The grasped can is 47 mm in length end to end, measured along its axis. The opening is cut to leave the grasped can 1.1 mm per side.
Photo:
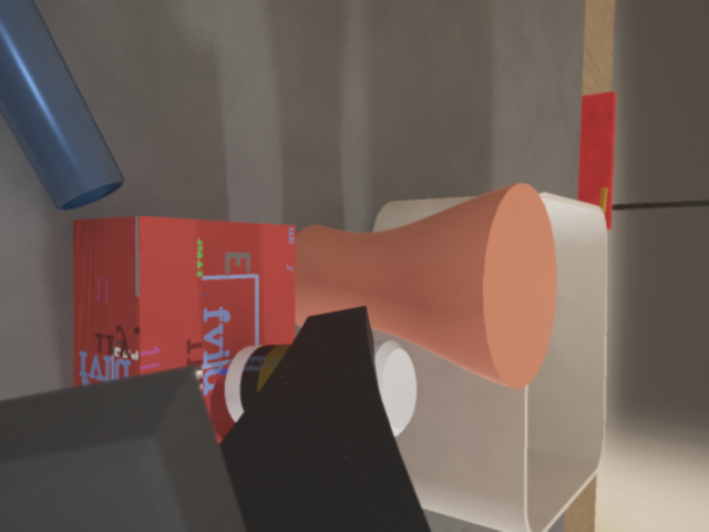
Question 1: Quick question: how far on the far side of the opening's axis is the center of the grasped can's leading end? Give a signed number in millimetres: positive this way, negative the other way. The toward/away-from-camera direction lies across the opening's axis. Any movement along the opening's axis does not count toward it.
-4.8

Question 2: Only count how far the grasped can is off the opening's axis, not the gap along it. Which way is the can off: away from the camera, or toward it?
toward

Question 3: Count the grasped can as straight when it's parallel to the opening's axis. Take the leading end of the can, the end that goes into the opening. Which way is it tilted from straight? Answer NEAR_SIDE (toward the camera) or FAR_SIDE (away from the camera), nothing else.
NEAR_SIDE

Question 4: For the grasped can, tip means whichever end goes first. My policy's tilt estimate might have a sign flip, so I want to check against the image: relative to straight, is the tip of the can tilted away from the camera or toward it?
The tip is tilted toward the camera.

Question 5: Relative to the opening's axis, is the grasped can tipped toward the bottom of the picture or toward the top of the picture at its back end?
Up

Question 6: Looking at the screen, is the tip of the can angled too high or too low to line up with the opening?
Too low

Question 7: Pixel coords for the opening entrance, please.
[246, 398]

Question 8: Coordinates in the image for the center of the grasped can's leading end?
[247, 386]

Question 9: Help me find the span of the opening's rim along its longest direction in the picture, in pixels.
89

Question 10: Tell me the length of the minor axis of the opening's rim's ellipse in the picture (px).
61

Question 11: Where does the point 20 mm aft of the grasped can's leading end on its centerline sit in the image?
[306, 387]

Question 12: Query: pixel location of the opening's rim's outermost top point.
[256, 355]

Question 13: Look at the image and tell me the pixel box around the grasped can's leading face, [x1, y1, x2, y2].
[224, 353, 268, 421]

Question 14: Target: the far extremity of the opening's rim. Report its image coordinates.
[275, 403]

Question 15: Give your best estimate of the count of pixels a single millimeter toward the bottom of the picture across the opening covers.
3.6

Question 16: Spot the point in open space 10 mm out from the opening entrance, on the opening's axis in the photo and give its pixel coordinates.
[271, 403]

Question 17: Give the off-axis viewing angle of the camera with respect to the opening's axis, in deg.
45

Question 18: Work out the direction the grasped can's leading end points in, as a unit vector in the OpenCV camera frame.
[-0.86, 0.09, 0.50]

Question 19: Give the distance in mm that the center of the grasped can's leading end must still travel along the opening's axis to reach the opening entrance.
4.2 mm

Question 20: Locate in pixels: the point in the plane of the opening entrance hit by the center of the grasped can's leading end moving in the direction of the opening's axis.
[237, 384]
